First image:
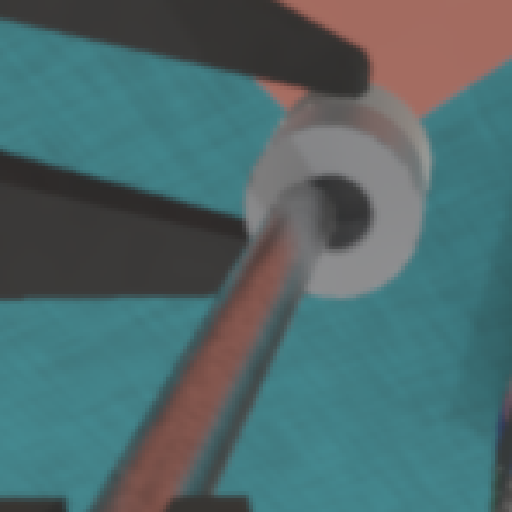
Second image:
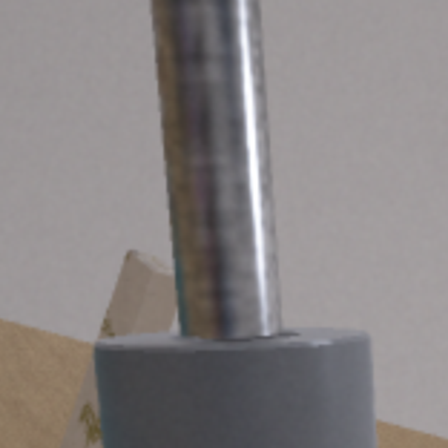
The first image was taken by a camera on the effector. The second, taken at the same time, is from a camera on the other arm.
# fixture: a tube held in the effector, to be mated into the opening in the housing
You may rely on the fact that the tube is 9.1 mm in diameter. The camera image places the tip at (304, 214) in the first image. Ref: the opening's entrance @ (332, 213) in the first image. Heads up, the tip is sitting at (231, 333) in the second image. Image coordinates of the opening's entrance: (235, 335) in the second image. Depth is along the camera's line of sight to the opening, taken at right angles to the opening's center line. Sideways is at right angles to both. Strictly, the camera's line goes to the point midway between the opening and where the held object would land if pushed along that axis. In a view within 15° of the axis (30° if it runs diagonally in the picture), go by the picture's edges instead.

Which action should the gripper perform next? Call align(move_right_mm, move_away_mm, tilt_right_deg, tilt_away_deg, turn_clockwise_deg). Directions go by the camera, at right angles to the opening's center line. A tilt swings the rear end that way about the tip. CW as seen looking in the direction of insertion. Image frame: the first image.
align(3.7, -1.7, 1, -1, 0)
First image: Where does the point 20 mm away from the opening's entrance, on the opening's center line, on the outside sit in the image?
(318, 253)
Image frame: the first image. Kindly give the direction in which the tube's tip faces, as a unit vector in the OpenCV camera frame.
[0.00, -0.45, 0.89]
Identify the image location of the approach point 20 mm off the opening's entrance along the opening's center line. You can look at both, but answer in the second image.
(218, 116)
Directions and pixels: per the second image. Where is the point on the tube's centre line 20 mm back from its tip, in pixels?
(213, 105)
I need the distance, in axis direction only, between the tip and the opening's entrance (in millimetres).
0.5 mm
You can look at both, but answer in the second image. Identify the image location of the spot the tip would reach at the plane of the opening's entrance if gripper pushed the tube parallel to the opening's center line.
(232, 338)
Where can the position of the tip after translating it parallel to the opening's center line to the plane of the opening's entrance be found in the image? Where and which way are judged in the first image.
(304, 213)
